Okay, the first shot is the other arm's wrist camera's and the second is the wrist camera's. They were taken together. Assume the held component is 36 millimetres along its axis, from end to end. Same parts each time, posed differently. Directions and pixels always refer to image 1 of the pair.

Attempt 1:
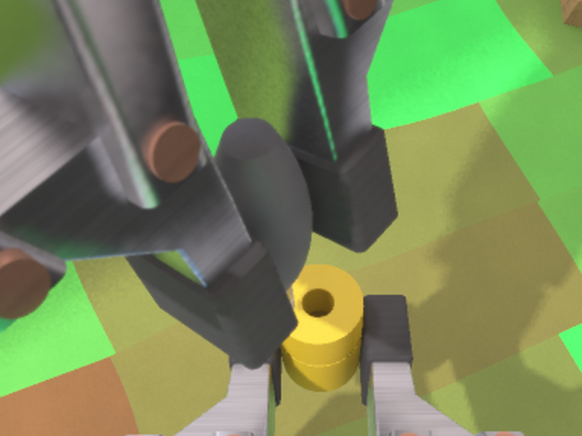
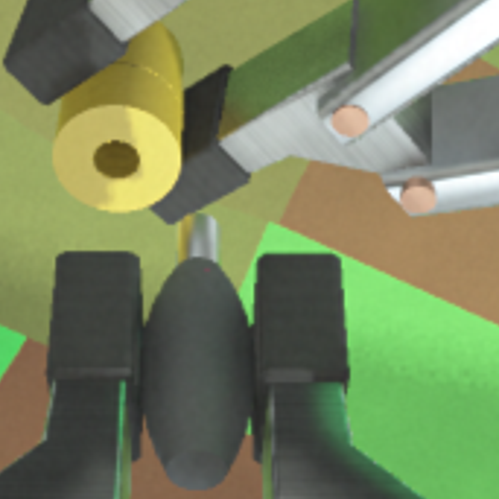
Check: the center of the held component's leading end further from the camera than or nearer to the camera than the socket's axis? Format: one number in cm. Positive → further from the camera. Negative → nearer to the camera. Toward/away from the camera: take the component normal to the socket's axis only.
-0.80

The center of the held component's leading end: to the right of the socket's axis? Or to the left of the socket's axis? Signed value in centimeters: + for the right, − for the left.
-0.65

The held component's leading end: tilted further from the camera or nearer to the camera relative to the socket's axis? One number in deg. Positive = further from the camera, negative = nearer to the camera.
0

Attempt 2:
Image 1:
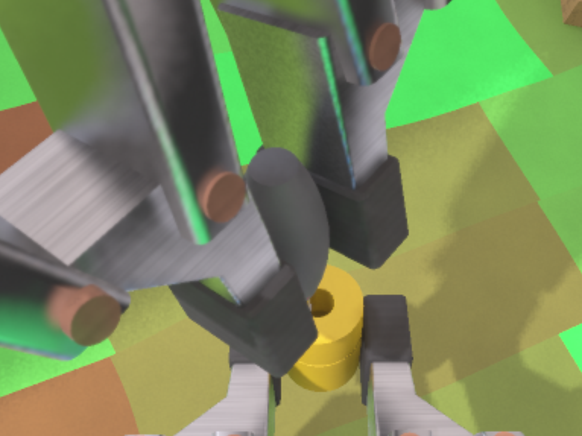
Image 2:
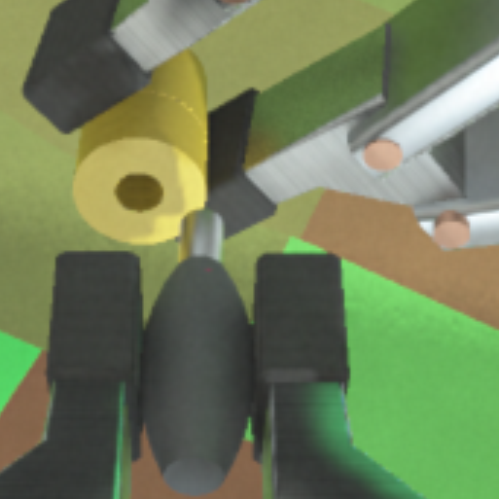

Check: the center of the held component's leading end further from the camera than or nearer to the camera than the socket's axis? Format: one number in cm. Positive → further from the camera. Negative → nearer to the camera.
-0.68

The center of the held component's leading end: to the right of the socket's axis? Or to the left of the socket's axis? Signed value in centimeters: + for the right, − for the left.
-0.40

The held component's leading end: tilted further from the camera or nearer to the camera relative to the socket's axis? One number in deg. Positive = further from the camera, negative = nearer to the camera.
-1
